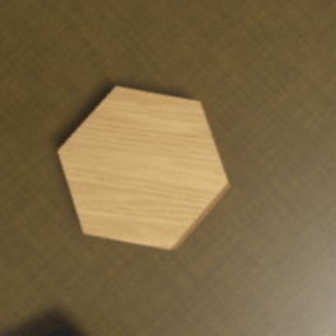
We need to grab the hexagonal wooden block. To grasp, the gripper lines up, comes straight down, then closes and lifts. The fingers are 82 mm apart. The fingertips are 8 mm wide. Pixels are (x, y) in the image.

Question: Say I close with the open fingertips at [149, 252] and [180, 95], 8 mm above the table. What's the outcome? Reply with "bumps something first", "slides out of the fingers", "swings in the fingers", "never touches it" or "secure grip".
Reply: secure grip
